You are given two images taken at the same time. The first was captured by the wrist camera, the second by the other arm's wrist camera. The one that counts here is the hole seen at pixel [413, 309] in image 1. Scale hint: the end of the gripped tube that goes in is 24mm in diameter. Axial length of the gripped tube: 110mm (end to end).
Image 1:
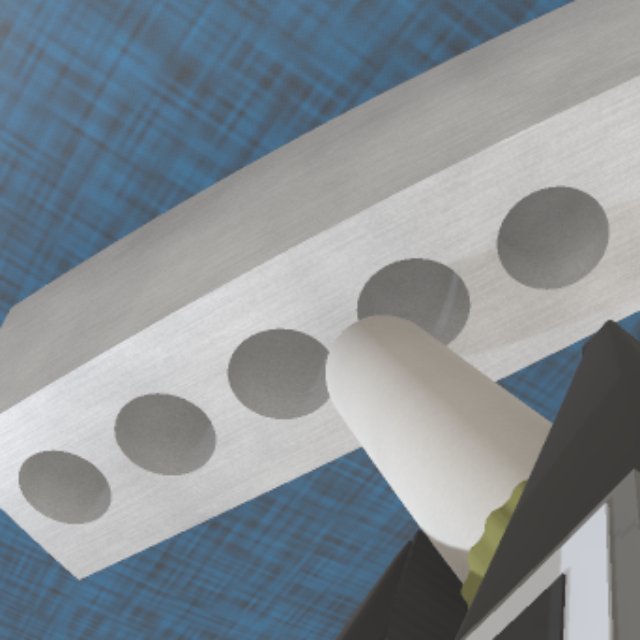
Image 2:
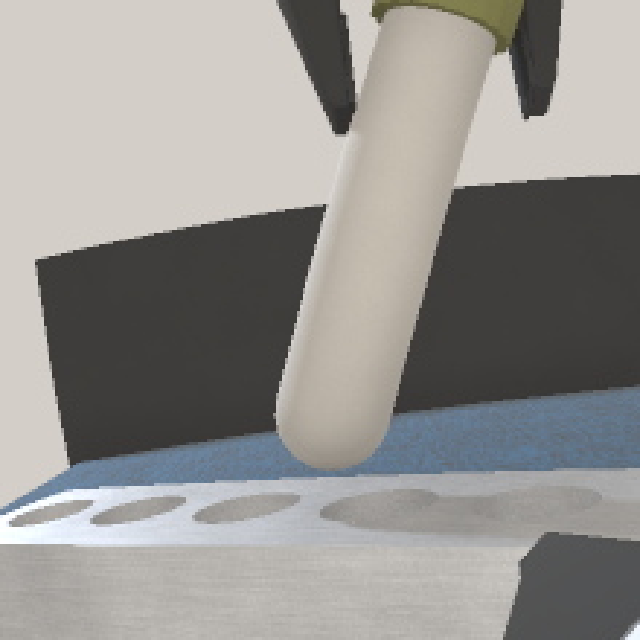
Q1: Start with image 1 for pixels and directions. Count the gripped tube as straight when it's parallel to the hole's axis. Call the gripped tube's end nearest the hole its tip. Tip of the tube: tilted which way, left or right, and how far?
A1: 14° to the left
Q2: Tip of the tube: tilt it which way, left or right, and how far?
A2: 14° to the right
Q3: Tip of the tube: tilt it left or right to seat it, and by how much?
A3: Right by 14°
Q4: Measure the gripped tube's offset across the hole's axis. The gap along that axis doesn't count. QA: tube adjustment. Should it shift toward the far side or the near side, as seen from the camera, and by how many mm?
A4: Near side, 6 mm
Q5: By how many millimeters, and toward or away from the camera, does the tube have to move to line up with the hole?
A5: 6 mm toward the camera.
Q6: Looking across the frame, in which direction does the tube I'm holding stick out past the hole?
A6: To the left.
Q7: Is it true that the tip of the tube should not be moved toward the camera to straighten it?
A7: No
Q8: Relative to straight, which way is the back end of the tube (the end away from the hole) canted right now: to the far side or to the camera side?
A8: Camera side
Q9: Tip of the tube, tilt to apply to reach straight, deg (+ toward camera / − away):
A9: 17°
